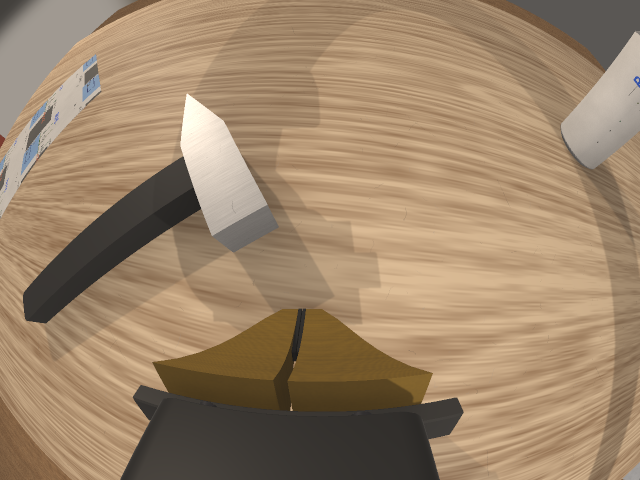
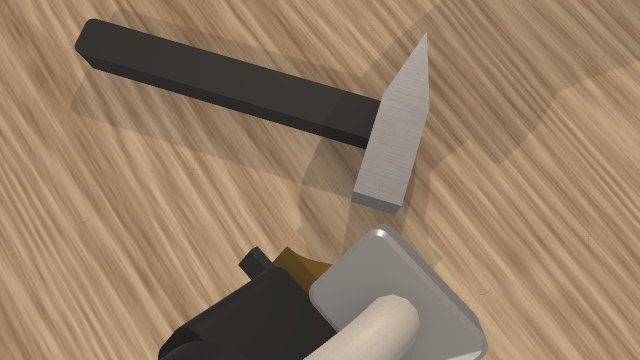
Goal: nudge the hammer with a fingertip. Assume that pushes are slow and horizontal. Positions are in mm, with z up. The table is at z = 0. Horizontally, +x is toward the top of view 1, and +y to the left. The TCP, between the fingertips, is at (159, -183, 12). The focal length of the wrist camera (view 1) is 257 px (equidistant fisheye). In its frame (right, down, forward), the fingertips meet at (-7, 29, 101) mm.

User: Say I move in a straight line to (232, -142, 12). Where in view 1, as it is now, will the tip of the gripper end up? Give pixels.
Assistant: (227, 162)

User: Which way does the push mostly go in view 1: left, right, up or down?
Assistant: up

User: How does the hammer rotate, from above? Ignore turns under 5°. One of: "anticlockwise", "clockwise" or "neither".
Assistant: anticlockwise

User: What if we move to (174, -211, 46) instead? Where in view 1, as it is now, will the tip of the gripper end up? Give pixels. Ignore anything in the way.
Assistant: (388, 253)
